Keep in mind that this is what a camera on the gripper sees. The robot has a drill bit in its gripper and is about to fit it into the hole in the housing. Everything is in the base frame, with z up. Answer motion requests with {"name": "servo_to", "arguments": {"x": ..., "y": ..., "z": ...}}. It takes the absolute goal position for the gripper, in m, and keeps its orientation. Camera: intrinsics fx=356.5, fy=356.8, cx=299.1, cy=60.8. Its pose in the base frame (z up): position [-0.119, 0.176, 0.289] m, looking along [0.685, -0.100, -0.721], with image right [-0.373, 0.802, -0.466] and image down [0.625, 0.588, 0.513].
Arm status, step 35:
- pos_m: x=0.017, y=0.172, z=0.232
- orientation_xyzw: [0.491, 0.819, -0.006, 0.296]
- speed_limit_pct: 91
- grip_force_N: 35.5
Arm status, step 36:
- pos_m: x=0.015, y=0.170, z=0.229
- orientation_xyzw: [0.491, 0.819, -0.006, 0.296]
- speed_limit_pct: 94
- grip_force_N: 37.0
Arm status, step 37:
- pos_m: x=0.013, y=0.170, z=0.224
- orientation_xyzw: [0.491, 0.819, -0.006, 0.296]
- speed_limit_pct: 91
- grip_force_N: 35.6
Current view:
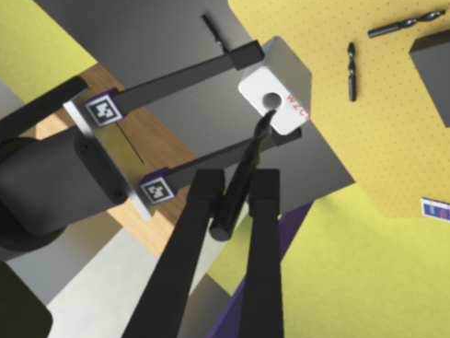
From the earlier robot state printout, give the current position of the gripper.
x=0.013, y=0.170, z=0.224

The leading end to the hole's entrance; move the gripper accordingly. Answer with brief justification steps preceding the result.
Now at x=0.013, y=0.170, z=0.224
Move by x=0.003, y=-0.004, z=-0.009
x: 0.013 + 0.003 = 0.016
y: 0.170 - 0.004 = 0.166
z: 0.224 - 0.009 = 0.215
=> {"name": "servo_to", "arguments": {"x": 0.016, "y": 0.166, "z": 0.215}}

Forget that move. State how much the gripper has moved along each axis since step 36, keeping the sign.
x=-0.002, y=0.000, z=-0.005

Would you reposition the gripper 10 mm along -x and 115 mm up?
{"name": "servo_to", "arguments": {"x": 0.003, "y": 0.170, "z": 0.339}}
